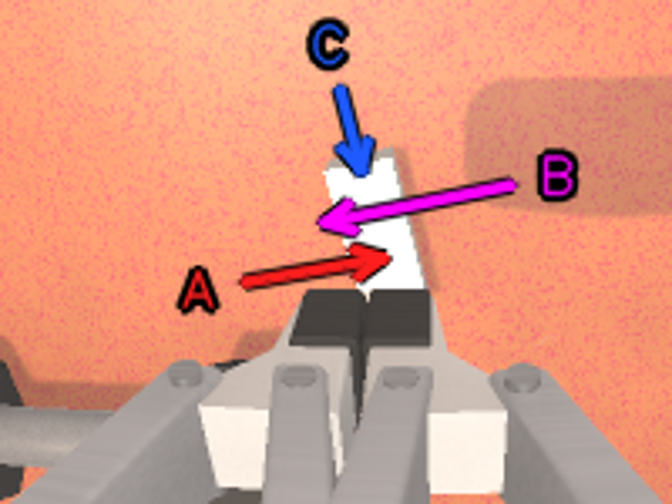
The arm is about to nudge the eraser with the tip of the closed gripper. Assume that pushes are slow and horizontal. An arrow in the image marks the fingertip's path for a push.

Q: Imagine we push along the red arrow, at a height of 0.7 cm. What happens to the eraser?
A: It slides, and turns counterclockwise by about 35° (seen from above).
